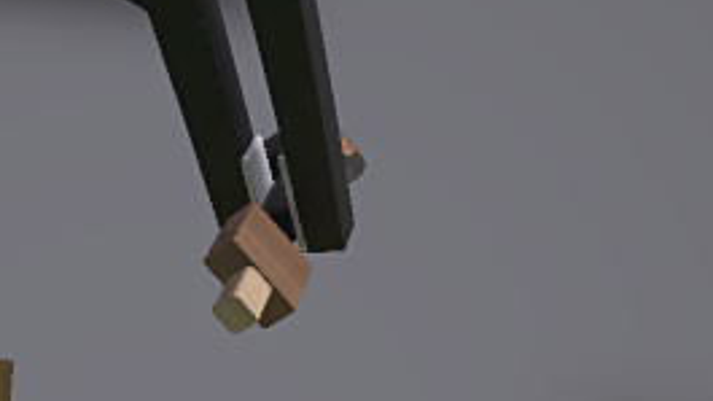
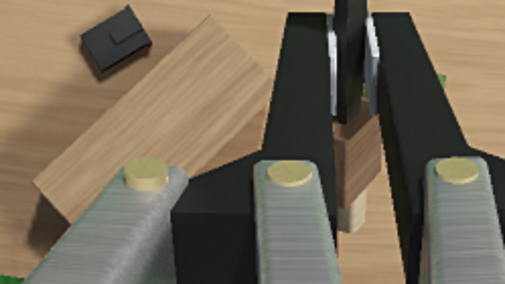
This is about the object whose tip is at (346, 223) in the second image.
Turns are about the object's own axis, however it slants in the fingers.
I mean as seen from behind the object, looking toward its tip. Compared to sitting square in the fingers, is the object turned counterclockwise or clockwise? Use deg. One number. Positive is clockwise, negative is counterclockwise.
28
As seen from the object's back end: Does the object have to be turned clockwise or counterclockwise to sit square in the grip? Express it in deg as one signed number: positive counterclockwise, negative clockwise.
28
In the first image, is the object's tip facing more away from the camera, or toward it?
Toward
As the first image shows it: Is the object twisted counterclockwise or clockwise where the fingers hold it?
Counterclockwise
